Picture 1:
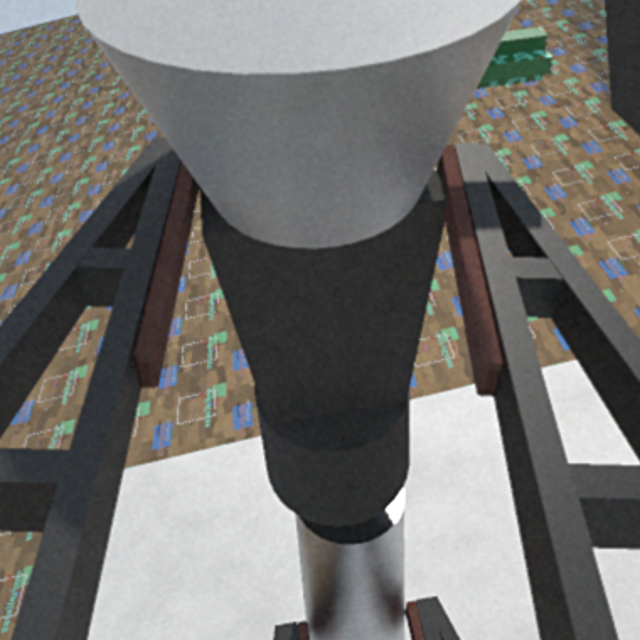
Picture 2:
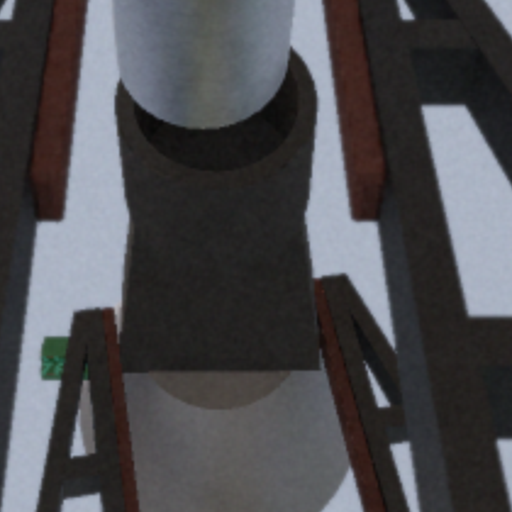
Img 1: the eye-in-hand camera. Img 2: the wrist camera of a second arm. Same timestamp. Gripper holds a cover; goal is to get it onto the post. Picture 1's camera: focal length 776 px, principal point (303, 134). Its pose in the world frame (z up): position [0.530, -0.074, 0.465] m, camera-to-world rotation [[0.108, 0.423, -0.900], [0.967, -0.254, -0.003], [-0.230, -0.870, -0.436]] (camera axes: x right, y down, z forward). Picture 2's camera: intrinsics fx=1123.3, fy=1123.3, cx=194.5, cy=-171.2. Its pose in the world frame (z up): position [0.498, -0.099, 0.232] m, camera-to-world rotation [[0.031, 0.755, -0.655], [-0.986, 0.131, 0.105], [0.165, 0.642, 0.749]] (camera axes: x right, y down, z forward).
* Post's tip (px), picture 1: (348, 493)
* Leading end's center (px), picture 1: (337, 457)
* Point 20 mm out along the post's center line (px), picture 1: (344, 413)
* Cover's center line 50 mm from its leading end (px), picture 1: (321, 235)
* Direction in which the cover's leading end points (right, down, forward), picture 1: [0.07, 0.84, 0.54]
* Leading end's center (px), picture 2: (215, 97)
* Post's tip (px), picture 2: (202, 50)
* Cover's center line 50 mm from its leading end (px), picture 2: (218, 289)
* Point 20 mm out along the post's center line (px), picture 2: (201, 133)
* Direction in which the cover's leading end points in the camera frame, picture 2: [-0.02, -0.74, -0.67]
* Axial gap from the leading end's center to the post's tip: 10.0 mm
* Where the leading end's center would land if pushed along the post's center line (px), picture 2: (217, 52)
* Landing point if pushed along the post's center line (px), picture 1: (339, 496)
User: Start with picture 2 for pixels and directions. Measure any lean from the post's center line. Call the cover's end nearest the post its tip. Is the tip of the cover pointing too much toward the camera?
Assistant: No
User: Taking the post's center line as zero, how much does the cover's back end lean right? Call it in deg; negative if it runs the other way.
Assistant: +1
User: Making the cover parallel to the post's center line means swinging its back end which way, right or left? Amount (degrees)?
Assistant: Left, 1°
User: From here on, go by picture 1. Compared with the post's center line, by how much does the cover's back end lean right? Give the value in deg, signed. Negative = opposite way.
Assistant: 0
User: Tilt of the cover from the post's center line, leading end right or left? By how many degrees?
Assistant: 0°
